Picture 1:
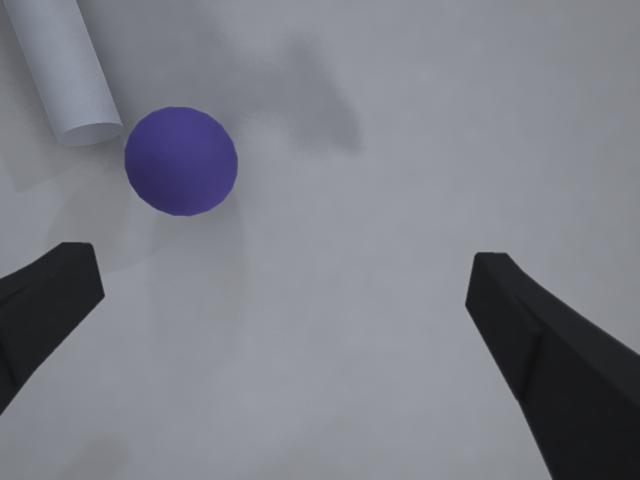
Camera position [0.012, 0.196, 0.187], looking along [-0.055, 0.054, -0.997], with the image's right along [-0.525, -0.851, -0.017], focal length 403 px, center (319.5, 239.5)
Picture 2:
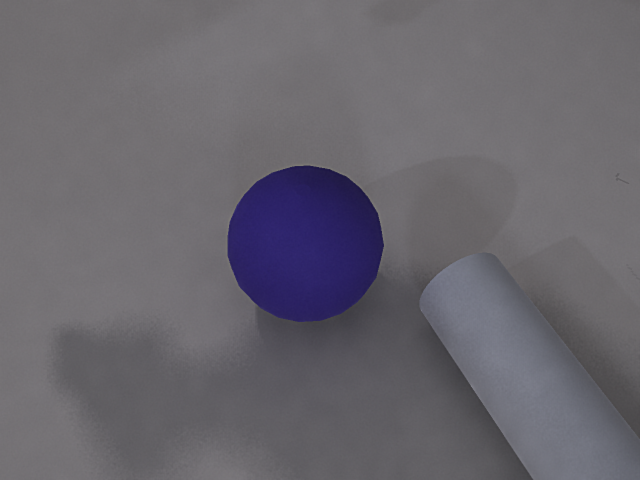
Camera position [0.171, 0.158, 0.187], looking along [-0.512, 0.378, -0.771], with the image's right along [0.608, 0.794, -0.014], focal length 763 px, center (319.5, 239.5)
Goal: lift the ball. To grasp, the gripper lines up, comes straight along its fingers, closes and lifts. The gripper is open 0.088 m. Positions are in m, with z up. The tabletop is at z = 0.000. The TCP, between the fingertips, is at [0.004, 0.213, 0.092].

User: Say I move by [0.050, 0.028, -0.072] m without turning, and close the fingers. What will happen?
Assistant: It's held firmly, and lifts cleanly.

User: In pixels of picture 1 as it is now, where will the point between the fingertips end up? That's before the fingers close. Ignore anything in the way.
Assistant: [179, 180]

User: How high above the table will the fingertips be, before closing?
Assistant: 0.020 m

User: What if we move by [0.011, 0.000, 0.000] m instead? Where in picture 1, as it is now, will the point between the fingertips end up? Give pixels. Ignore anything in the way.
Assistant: [258, 236]

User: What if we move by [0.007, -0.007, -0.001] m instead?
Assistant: [292, 233]

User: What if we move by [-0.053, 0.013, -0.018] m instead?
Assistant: [349, 440]

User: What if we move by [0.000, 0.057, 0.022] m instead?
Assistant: [20, 448]

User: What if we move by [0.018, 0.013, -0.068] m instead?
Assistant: [250, 228]

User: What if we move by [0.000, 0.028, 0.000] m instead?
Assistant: [185, 335]

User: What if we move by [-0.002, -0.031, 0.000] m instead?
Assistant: [401, 214]

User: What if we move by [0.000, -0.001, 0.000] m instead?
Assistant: [286, 273]
